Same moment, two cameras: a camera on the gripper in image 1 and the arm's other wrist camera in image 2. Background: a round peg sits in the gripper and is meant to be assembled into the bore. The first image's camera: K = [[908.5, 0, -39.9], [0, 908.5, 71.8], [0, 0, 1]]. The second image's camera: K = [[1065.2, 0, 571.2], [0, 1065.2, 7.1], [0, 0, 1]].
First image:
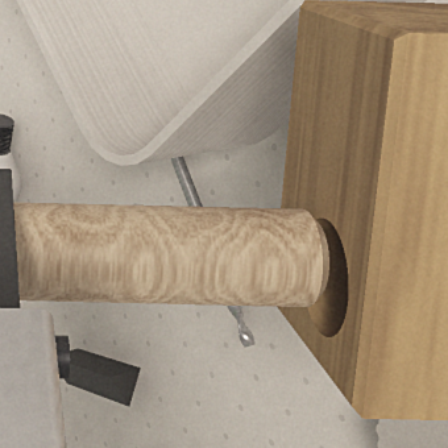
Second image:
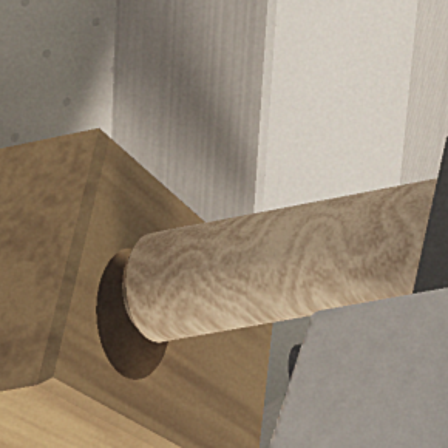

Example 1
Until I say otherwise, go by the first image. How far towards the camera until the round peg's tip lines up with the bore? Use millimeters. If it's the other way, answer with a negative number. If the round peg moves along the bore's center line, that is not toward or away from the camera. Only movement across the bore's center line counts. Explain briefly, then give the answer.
The first image: tip at [314, 257], bore at [324, 276]
The second image: tip at [147, 288], bore at [135, 312]
Let g be the gap along the axis, d the offset away from the first image's camera, and s the offset downward in the first image
s ≈ -3.0 mm
In the first image it looks 1.4 mm out along the axis: 0.93 g + 0.37 d = 1.4
In the second image it looks -3.2 mm across the axis (down is positive): -1.0 d - 0.08 s = -3.2
Solving: g = 0.1 mm, d = 3.4 mm
Answer: 3.4
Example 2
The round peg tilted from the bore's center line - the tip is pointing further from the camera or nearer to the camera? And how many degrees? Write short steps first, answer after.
If it were straight, the round peg would be seen about 69° from end-on
It's seen about 69° from end-on
Its tail end leans 69 - 69 = 0°
Answer: 0 deg
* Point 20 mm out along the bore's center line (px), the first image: [201, 274]
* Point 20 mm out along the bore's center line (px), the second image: [261, 289]
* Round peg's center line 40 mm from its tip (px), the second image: [396, 242]
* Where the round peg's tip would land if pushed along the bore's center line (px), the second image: [146, 288]
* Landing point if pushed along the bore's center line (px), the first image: [314, 257]
